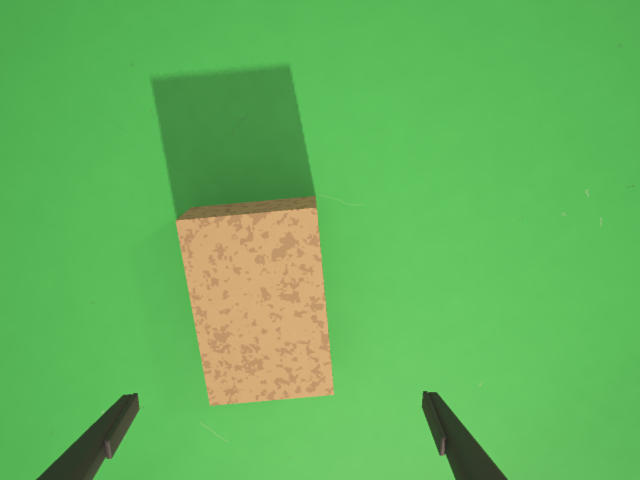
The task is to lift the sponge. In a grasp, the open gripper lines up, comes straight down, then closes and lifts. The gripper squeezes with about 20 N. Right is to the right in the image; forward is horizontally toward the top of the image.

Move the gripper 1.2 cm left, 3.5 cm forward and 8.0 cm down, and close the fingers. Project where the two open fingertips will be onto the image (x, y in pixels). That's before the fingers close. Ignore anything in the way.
(165, 236) and (363, 236)

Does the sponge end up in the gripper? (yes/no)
yes

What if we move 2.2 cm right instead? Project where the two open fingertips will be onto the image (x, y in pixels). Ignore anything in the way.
(204, 400) and (485, 397)
